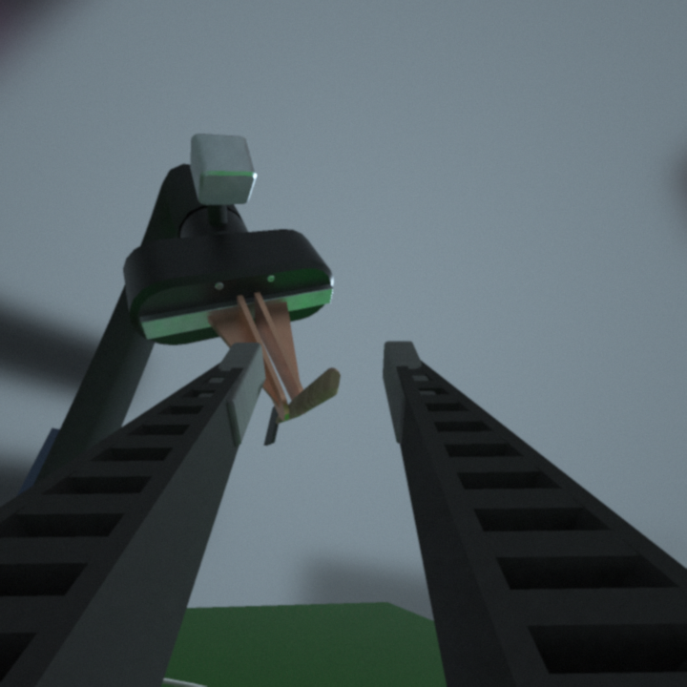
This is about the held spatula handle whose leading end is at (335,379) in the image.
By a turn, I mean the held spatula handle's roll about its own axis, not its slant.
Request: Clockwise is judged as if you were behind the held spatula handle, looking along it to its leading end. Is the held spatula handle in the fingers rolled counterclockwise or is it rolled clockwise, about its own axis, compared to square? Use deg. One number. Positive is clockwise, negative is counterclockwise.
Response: -30

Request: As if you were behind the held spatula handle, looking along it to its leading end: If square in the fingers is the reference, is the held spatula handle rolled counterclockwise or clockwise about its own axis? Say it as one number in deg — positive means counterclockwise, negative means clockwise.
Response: 30
